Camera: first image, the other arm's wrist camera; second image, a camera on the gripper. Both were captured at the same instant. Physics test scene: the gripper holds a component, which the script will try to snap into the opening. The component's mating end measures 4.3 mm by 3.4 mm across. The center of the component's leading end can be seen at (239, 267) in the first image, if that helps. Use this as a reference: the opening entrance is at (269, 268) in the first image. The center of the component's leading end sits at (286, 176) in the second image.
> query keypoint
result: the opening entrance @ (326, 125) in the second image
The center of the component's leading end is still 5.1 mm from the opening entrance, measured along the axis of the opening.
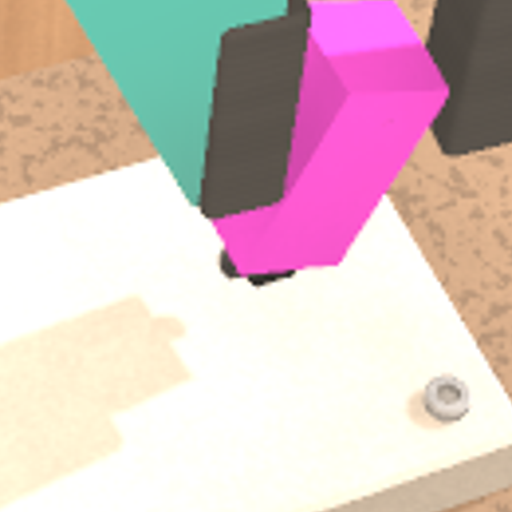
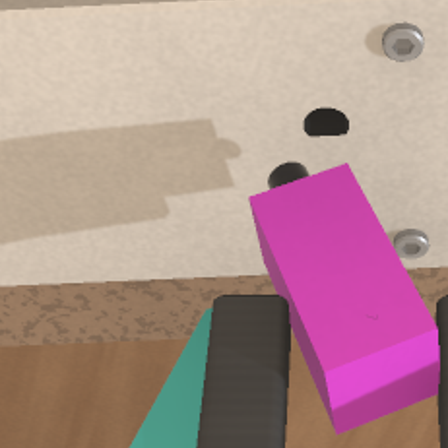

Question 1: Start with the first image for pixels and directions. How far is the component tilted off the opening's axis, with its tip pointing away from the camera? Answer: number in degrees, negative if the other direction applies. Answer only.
-8
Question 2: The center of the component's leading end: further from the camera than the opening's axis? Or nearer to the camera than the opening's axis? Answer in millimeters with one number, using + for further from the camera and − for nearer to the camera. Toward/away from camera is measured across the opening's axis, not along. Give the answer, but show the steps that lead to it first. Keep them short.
The first image: tip at (239, 267), opening at (269, 268)
The second image: tip at (286, 176), opening at (326, 125)
Let g be the gap along the axis, d the offset away from the first image's camera, and s the offset to the right in the first image
s ≈ -2.6 mm
In the first image it looks -0.1 mm out along the axis: 0.61 g + 0.79 d + 0.01 s = -0.1
In the second image it looks 5.5 mm out along the axis: 0.66 g - 0.7 d + 0.28 s = 5.5
Solving: g = 5.1 mm, d = -4.1 mm
Answer: -4.1
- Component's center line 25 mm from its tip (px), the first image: (362, 63)
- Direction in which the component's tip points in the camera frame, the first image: [-0.37, 0.67, 0.64]
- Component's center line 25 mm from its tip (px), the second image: (377, 365)
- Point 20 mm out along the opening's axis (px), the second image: (322, 268)
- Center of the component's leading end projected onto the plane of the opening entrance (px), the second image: (289, 143)
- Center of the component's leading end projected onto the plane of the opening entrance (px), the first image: (237, 302)
